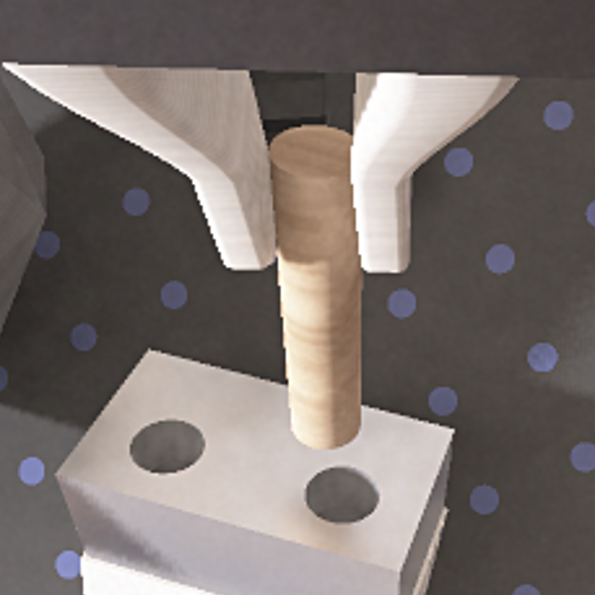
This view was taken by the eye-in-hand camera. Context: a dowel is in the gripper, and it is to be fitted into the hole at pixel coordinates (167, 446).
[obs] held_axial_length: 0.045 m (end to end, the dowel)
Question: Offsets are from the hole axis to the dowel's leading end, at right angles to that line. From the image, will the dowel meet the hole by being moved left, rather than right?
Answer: Yes
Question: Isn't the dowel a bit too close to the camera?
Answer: Yes
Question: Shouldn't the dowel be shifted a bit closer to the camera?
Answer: No
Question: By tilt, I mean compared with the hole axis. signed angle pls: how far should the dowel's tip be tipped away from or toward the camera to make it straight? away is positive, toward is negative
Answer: -2°
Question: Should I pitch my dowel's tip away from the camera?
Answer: No.
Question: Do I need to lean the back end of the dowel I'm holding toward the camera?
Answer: No.
